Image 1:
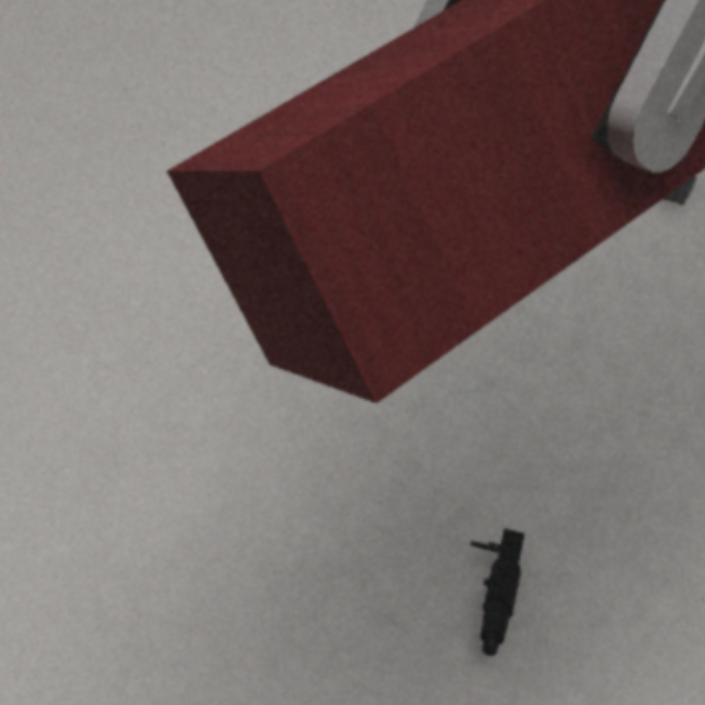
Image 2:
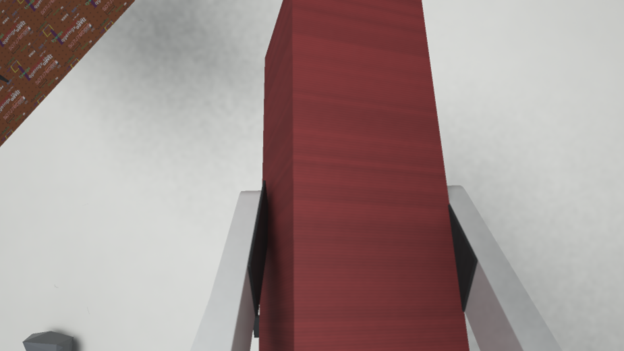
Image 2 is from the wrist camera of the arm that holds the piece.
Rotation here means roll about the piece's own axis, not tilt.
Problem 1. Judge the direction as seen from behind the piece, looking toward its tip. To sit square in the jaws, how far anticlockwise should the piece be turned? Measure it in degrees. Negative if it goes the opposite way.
18
